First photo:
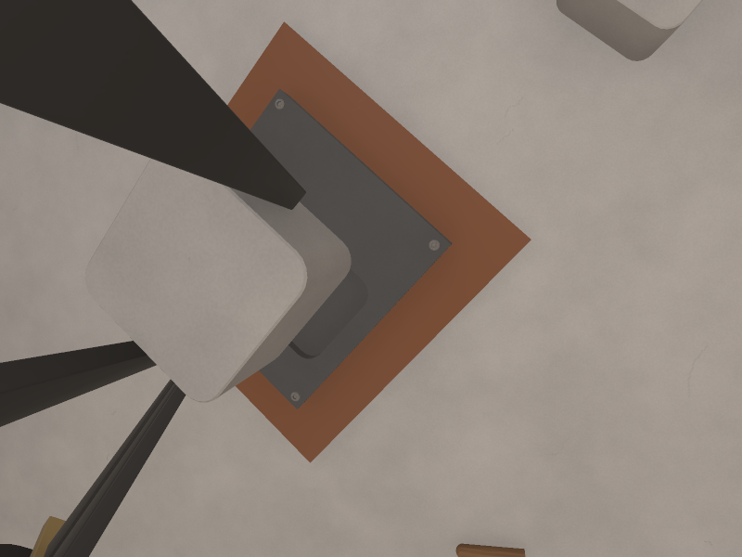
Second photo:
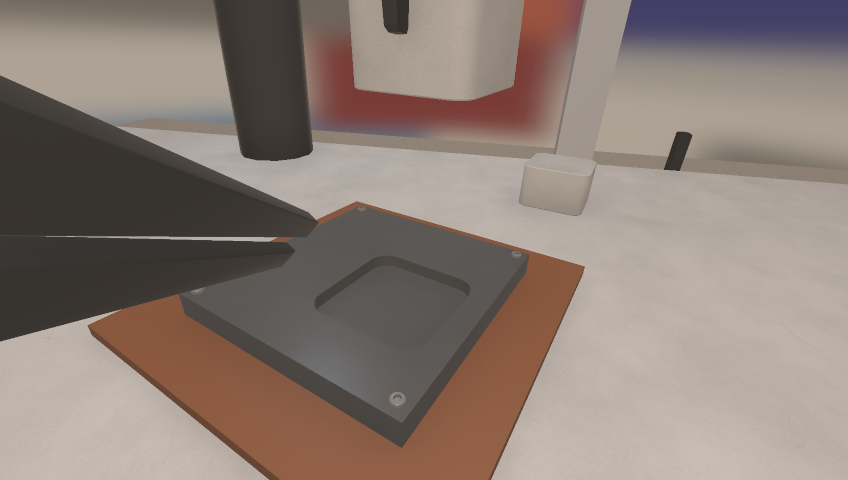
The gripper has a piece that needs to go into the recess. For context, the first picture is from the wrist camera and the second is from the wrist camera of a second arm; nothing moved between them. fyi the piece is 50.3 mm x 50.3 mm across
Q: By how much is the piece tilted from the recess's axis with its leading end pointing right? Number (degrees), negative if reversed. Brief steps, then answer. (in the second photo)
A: Leading end at (436, 86)
20 mm back along its center line: (438, 29)
If it were straight, that would be at (439, 29)
The difference has a component of 1.0 px left
At about 2.67 px/mm, that's 1.0 / 2.67 = 0.4 mm
Its tail end leans asin(0.4 / 20) = 1° that way, so its leading end points right
So: 1
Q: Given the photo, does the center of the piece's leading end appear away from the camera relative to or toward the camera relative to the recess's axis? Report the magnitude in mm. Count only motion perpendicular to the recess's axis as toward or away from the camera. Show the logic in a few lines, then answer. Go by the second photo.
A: The second photo: leading end at (436, 86), recess at (395, 294)
The first photo: leading end at (255, 263), recess at (304, 294)
Let g be the gap along the axis, d the offset away from the second photo's camera, and s the offset to the right in the second photo
s ≈ 15.0 mm
In the second photo it looks 82.1 mm out along the axis: 0.81 g + 0.58 d - 0.03 s = 82.1
In the first photo it looks -14.7 mm across the axis (down is positive): -0.86 d + 0.51 s = -14.7
Solving: g = 83.3 mm, d = 26.0 mm
So: Away, 26.0 mm
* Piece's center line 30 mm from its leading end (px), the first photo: (193, 276)
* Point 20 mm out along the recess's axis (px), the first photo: (287, 300)
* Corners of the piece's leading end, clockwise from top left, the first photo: (243, 151), (359, 258), (266, 368), (165, 268)
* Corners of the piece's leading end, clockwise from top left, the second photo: (348, 88), (416, 76), (516, 85), (466, 102)
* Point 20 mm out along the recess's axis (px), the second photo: (395, 255)
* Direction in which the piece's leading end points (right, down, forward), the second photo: [-0.02, 0.87, 0.50]
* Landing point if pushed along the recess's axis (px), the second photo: (428, 264)
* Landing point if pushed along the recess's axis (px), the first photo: (338, 250)
